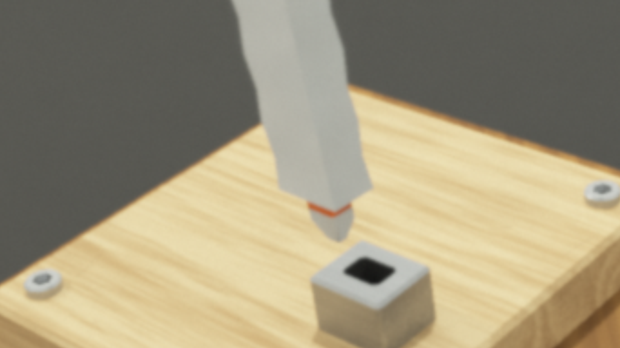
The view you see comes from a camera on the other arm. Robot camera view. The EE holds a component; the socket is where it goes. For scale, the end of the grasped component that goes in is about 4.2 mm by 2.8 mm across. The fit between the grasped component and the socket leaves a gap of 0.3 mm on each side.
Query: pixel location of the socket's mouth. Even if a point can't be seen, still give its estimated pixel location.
[369, 270]
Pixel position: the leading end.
[337, 238]
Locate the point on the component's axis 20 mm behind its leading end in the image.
[294, 59]
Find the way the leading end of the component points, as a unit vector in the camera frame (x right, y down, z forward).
[0.19, 0.88, 0.45]
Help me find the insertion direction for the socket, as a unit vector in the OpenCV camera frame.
[0.11, 0.86, 0.50]
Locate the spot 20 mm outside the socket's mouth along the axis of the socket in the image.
[344, 103]
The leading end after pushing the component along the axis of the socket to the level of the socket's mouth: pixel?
[345, 289]
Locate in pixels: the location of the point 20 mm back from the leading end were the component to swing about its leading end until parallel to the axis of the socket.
[309, 62]
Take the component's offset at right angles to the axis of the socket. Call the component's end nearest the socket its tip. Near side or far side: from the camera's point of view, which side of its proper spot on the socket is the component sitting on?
Near side
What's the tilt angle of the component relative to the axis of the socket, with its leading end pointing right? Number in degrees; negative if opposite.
+4
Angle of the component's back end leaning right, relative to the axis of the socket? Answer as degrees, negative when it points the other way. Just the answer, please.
-4
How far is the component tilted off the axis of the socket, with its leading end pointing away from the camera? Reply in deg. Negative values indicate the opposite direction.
-4
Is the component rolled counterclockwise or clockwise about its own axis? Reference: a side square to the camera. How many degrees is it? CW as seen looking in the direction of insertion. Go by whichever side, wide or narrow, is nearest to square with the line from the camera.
Counterclockwise, 34 deg
